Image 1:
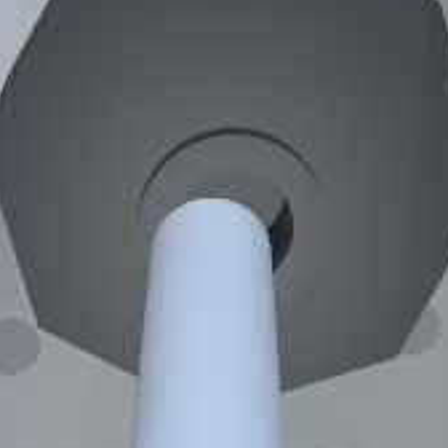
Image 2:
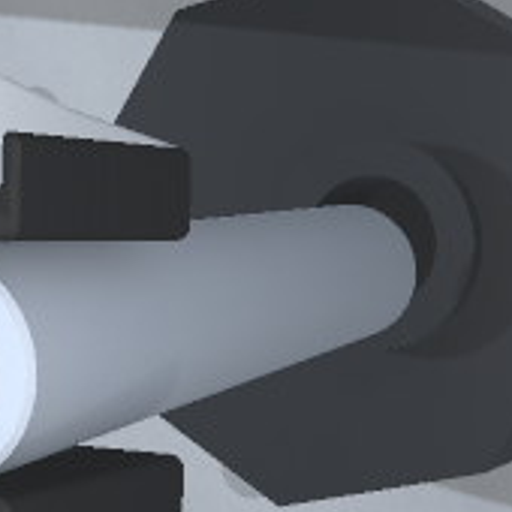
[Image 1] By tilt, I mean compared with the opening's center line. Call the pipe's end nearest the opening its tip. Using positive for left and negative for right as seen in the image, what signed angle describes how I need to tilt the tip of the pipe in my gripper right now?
3°

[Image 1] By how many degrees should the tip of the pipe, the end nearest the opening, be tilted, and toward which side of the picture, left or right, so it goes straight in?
3° to the left

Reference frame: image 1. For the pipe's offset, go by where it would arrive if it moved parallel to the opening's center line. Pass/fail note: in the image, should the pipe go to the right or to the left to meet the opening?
To the right

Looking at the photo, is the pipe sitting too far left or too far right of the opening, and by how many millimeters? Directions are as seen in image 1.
Too far left, 3.6 mm

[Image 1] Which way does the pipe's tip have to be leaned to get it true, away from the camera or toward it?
Away
